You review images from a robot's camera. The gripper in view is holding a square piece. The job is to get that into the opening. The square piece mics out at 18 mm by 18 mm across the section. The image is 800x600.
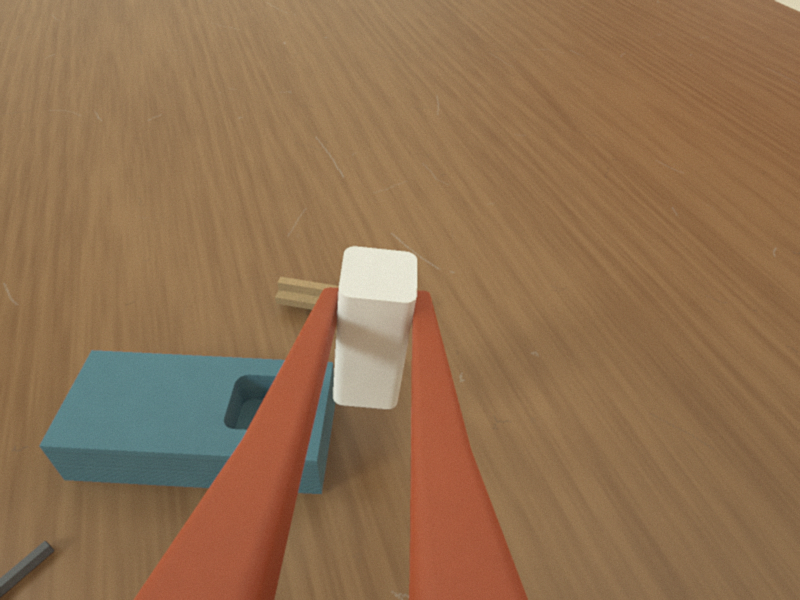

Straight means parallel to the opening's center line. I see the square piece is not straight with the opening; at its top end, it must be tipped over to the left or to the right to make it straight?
It must be tipped to the left.
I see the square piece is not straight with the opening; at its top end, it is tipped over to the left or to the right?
It is tipped to the right.
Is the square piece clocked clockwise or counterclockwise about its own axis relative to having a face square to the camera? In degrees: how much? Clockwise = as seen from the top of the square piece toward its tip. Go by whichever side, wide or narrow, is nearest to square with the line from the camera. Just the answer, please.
Counterclockwise, 1 deg
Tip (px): (367, 381)
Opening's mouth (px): (262, 401)
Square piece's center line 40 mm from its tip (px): (378, 279)
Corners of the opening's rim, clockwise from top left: (237, 374), (301, 377), (289, 432), (220, 428)
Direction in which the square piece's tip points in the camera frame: [-0.11, 0.71, 0.70]
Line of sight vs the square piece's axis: 38 deg
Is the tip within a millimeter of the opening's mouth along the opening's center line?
No
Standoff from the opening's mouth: 0.0094 m
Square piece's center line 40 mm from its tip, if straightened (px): (363, 277)
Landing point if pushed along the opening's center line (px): (367, 400)
